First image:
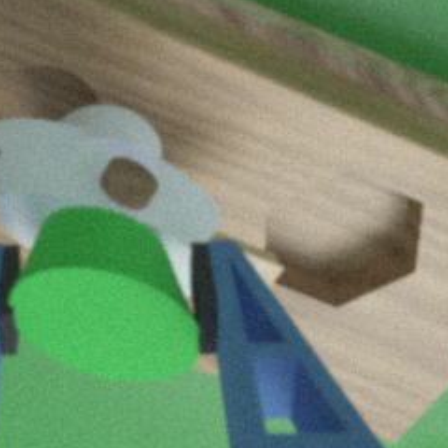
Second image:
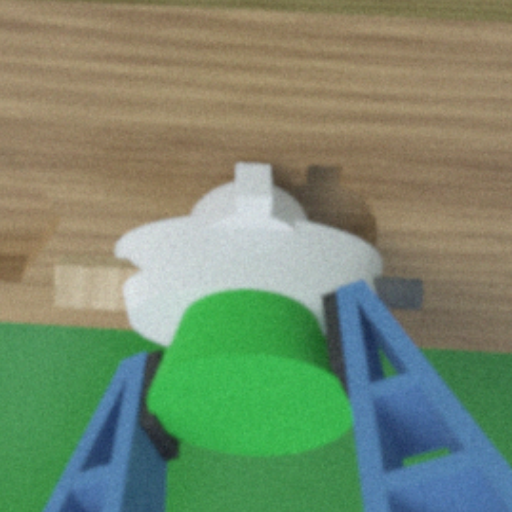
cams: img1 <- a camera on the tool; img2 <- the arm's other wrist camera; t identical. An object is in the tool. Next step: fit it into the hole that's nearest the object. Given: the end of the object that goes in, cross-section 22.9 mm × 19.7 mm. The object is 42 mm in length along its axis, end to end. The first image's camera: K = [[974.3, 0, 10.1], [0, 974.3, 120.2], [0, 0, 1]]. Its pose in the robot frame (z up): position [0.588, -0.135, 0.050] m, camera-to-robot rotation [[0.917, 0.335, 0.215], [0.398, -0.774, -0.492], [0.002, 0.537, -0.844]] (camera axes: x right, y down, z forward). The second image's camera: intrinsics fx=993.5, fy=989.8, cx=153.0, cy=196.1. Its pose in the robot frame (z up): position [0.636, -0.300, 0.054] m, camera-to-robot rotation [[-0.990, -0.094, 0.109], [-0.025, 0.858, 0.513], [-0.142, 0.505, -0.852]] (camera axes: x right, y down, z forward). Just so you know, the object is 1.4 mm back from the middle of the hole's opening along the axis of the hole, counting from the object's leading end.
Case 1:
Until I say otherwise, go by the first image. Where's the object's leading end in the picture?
(102, 153)
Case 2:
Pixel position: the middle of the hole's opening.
(42, 119)
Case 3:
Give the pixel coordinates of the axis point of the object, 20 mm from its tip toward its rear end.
(103, 226)
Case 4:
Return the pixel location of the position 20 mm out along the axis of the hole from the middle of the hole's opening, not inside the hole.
(37, 188)
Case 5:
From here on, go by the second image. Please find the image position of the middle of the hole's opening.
(316, 235)
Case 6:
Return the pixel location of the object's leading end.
(247, 230)
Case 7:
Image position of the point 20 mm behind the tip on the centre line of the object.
(249, 304)
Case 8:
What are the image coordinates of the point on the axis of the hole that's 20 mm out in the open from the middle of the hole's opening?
(326, 309)
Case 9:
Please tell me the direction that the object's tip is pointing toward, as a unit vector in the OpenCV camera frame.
[0.07, -0.51, 0.86]
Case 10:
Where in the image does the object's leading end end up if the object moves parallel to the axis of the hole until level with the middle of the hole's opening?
(247, 226)
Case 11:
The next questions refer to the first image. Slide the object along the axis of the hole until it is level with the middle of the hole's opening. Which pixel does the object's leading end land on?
(101, 149)
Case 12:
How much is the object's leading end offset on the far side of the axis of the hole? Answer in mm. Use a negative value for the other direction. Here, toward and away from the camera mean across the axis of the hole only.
+5.6
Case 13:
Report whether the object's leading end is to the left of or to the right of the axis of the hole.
Right
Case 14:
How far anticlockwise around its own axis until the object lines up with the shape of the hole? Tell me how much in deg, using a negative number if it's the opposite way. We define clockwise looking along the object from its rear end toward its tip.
0
